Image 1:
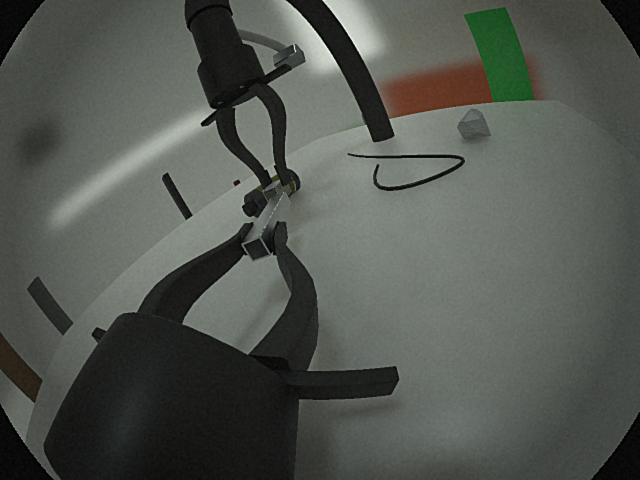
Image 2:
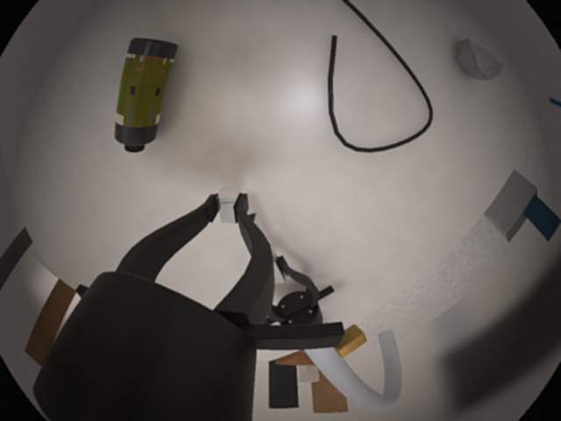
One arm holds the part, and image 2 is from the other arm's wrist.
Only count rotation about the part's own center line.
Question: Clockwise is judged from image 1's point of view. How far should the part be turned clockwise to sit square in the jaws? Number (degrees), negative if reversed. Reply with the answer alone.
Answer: 21
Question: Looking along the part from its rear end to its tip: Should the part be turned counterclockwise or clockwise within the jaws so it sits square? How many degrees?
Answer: 21° clockwise
